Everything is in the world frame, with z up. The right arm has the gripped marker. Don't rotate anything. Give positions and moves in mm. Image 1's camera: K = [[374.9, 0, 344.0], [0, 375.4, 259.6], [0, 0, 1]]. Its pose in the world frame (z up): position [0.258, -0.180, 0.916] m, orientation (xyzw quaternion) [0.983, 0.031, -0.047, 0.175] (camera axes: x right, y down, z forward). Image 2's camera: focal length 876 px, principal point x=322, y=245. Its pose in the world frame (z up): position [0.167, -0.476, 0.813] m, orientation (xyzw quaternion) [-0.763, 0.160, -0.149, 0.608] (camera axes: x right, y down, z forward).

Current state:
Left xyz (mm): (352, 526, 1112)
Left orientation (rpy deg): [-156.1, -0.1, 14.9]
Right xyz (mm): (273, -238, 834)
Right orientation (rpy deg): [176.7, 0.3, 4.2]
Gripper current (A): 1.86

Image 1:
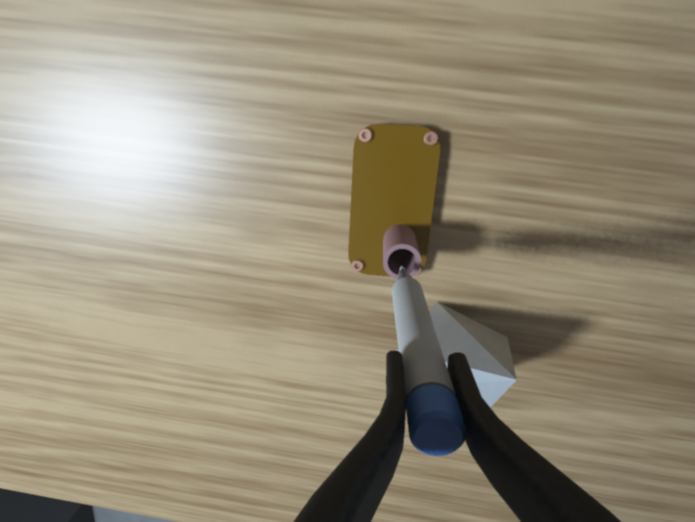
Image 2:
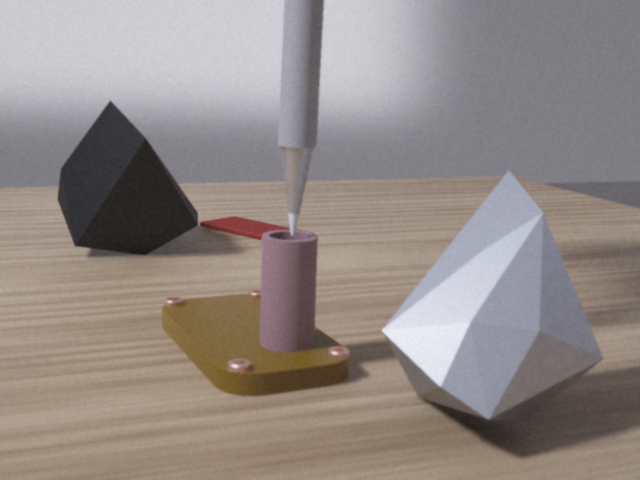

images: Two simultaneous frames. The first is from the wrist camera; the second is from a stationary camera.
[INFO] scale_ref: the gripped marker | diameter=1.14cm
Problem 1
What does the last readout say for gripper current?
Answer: 1.86 A
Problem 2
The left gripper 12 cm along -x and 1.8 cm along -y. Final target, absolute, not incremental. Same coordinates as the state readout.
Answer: (232, 508, 1112)
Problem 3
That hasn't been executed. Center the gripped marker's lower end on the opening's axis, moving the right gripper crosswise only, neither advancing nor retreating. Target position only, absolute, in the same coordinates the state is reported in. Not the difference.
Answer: (273, -236, 834)
